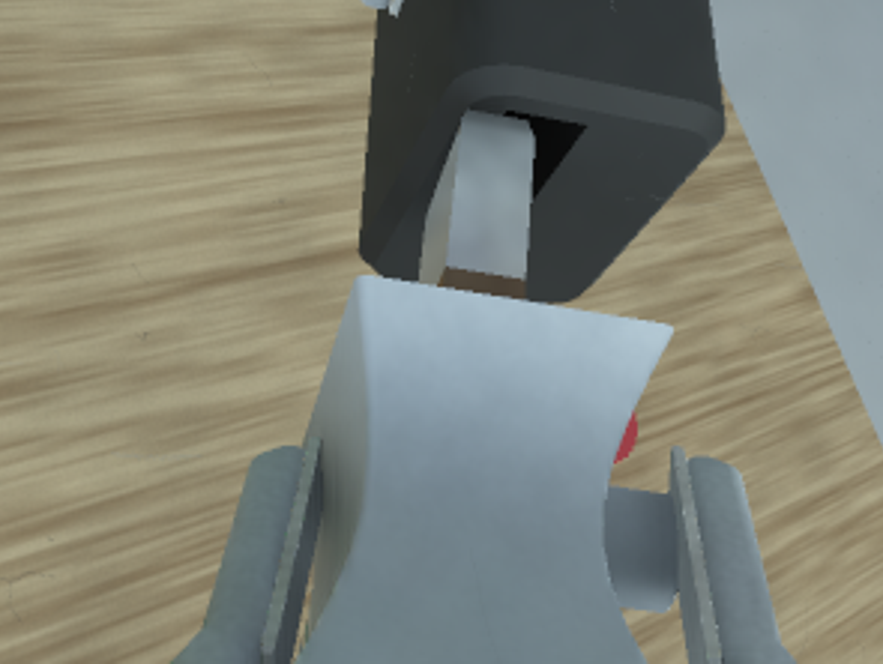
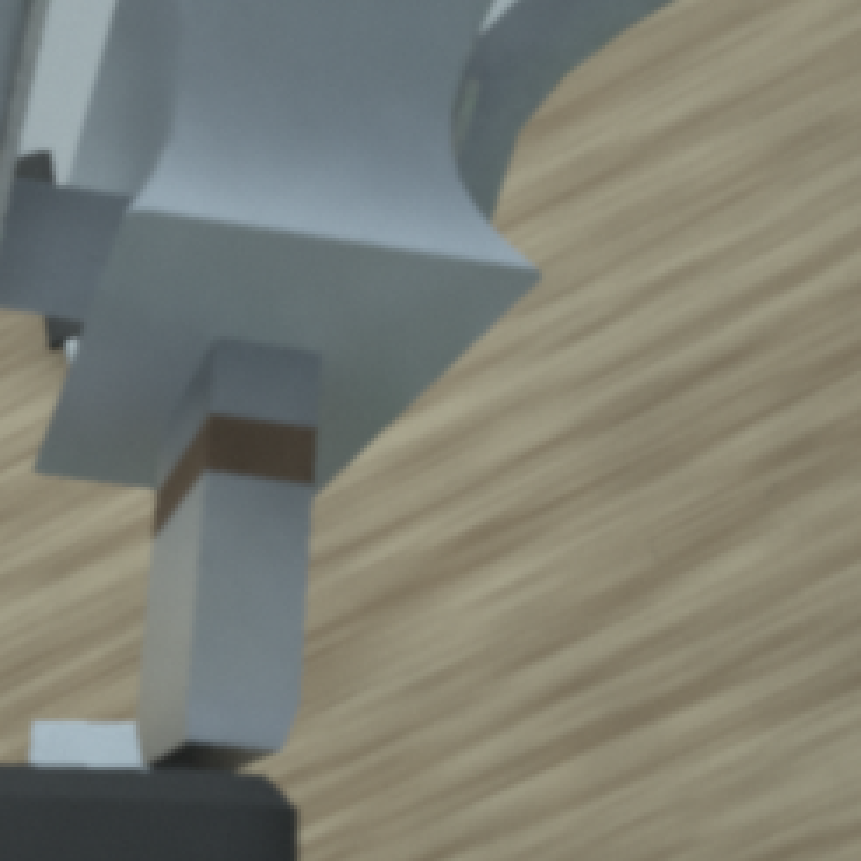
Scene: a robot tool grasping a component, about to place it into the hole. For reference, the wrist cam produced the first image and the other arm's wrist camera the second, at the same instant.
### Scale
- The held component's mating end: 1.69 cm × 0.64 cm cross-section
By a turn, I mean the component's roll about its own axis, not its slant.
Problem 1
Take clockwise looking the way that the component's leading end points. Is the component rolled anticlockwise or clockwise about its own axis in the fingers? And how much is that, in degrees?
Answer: 12° clockwise
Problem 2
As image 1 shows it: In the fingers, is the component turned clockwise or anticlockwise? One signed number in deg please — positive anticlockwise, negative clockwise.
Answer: -12
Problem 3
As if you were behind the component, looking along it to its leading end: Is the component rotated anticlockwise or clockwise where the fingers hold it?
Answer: Clockwise
